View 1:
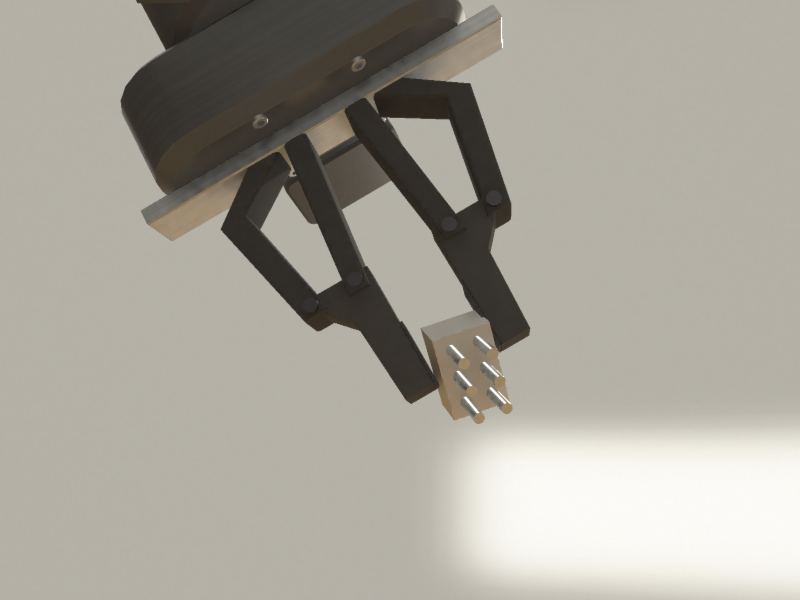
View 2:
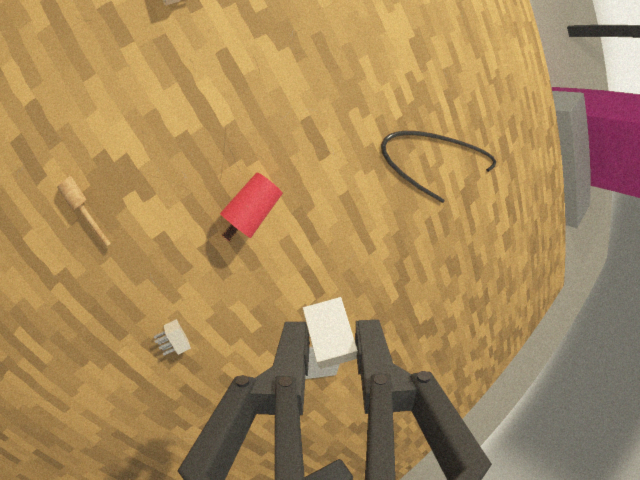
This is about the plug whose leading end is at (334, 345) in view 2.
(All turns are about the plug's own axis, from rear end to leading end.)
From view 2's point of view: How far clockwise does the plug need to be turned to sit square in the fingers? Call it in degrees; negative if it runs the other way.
+14

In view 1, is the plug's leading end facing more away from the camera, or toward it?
Toward
